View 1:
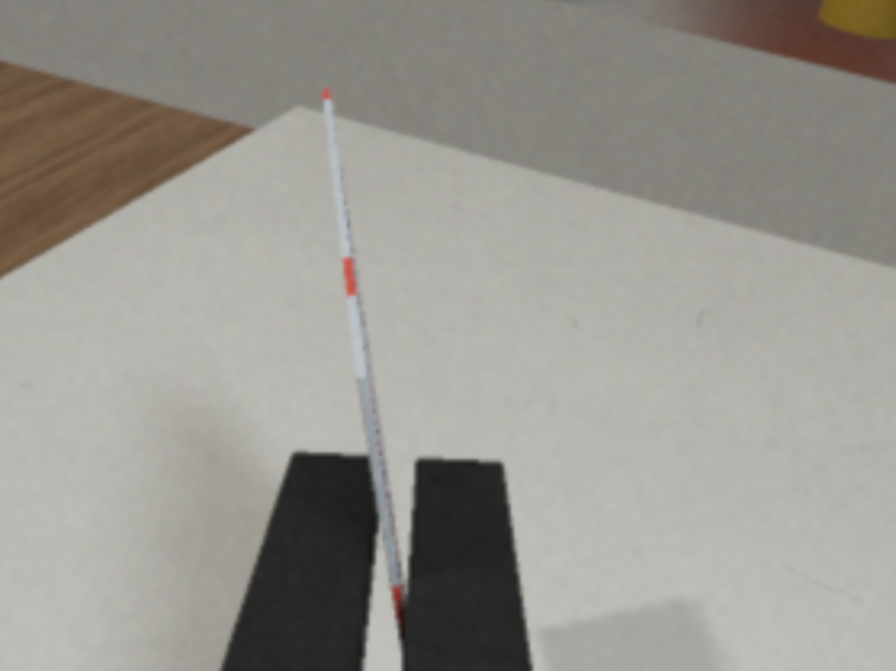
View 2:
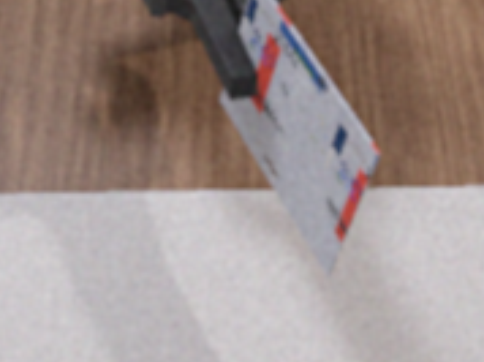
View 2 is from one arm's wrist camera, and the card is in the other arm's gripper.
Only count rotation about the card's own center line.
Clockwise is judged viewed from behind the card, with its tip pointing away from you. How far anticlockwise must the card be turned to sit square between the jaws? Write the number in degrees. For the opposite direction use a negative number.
-9
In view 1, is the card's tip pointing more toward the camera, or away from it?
away
